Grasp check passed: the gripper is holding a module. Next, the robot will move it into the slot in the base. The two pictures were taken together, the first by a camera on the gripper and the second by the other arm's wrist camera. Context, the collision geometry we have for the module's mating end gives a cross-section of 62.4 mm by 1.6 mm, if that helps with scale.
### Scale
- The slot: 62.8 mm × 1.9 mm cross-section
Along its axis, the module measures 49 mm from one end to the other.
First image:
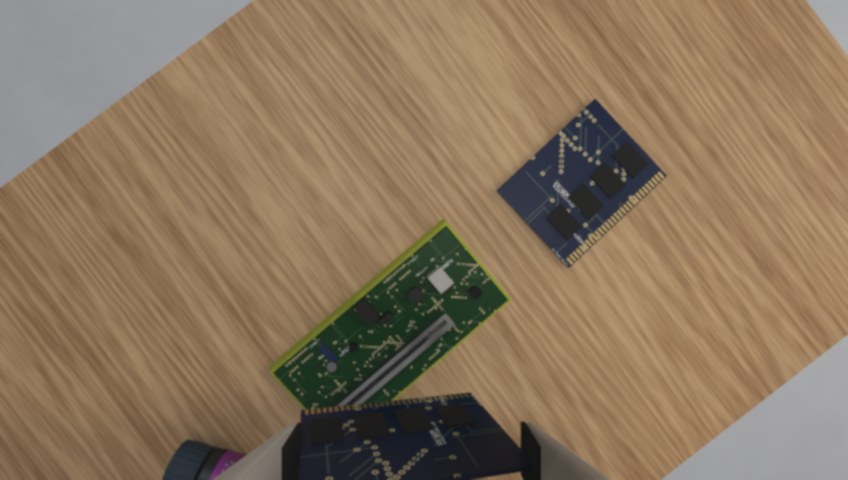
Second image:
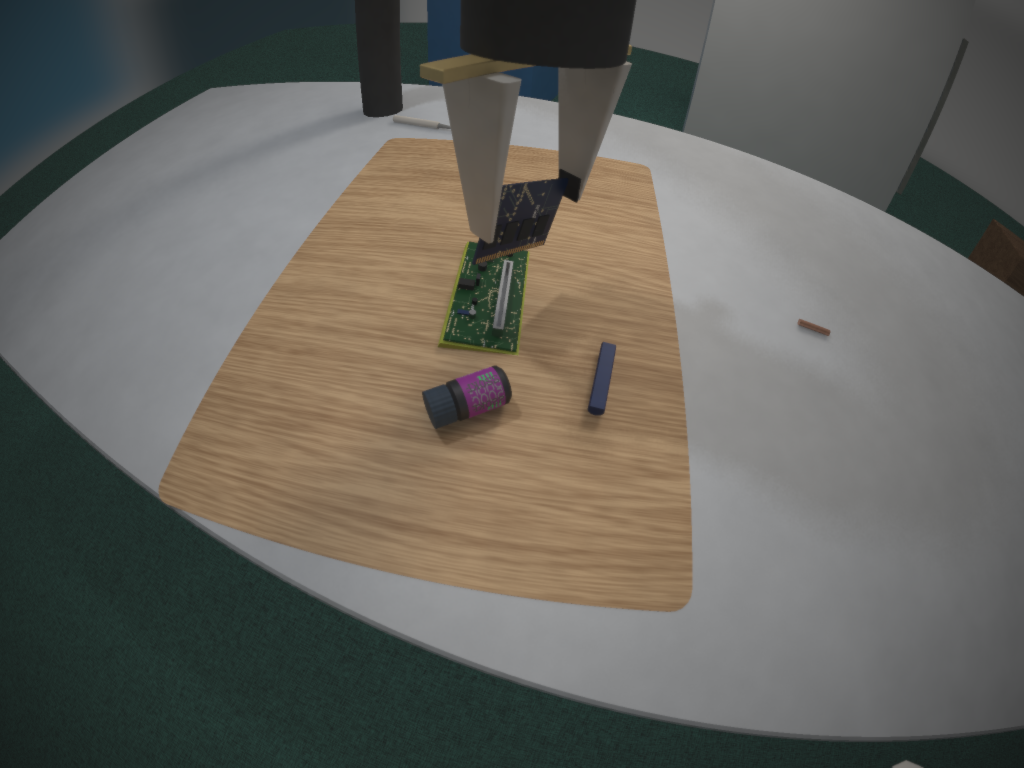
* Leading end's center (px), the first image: (389, 402)
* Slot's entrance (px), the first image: (391, 368)
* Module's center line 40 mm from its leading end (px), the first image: (416, 465)
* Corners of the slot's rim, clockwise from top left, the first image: (337, 412), (443, 321), (446, 324), (339, 415)
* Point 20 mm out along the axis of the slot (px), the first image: (392, 386)
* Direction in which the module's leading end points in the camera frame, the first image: [-0.25, -0.07, 0.97]
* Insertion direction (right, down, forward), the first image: [-0.07, -0.06, 1.00]
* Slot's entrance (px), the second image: (503, 291)
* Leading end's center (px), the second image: (510, 253)
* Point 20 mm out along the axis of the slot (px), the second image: (507, 268)
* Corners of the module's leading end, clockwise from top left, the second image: (473, 263), (541, 244), (542, 245), (475, 264)
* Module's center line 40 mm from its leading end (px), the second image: (530, 195)
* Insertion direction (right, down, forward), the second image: [-0.14, 0.59, 0.79]
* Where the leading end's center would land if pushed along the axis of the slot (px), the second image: (503, 293)
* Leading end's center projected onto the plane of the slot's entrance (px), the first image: (389, 370)
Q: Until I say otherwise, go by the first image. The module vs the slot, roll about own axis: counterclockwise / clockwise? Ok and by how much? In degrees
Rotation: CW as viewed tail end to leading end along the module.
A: Clockwise, 40 deg
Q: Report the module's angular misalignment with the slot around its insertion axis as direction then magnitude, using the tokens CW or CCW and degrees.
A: CW 40
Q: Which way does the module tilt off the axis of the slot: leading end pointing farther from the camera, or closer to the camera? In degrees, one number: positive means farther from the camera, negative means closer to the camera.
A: -1
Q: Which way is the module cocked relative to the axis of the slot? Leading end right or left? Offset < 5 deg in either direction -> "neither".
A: Left
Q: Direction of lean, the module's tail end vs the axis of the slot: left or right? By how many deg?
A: Right, 11 deg
